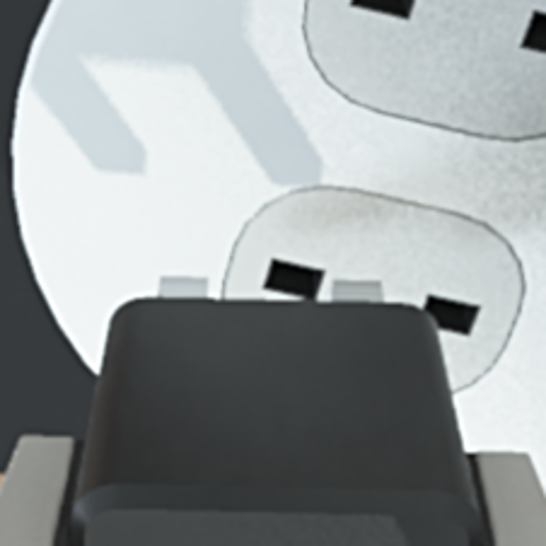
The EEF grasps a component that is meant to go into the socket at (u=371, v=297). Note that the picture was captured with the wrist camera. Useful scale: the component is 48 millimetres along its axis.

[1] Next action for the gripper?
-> Swing the component's rear end 2 degrees to the left and 4 degrees further from the camera, pivoting on its tip. Turn it 13 degrees clockwise, as seen from its rear end. Move the component 13.4 mm to the right and 8.2 mm further from the camera. Then guide it straight in.
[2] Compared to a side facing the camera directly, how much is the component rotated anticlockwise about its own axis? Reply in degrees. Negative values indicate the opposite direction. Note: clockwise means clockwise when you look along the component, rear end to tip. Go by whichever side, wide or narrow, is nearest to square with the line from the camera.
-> -2
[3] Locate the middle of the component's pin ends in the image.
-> (270, 289)
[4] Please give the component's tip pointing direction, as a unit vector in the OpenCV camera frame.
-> [0.00, -0.32, 0.95]
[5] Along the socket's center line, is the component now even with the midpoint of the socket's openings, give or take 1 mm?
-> no
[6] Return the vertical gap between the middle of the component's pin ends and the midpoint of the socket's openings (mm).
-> 8.7
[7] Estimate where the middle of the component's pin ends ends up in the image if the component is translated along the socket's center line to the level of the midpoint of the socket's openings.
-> (271, 248)
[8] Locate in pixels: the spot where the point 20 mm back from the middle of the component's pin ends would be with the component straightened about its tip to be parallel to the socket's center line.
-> (265, 398)
